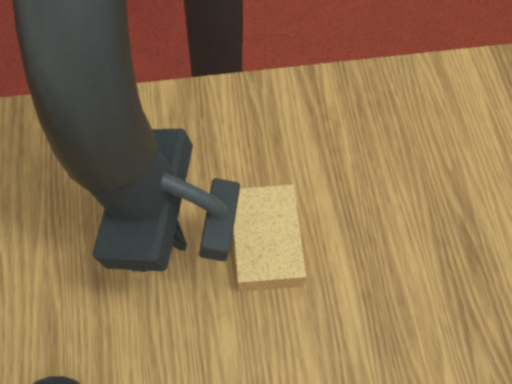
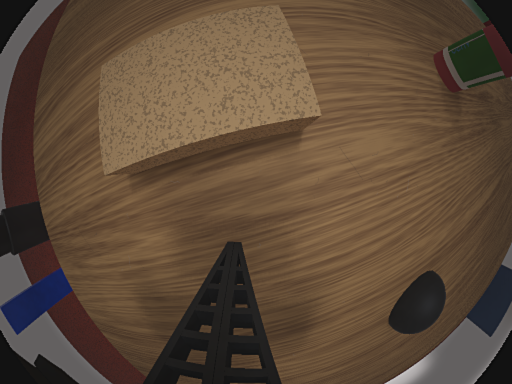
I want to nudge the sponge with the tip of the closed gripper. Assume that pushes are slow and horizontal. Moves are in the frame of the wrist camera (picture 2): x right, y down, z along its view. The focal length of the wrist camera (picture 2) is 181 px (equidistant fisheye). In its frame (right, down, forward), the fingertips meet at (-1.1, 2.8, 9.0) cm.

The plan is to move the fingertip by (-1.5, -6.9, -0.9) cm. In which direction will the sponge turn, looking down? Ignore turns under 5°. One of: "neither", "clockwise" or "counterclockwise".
neither

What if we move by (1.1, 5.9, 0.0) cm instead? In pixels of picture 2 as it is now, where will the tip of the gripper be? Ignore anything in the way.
(255, 330)

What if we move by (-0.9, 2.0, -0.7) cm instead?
(217, 285)

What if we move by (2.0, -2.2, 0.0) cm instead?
(274, 203)
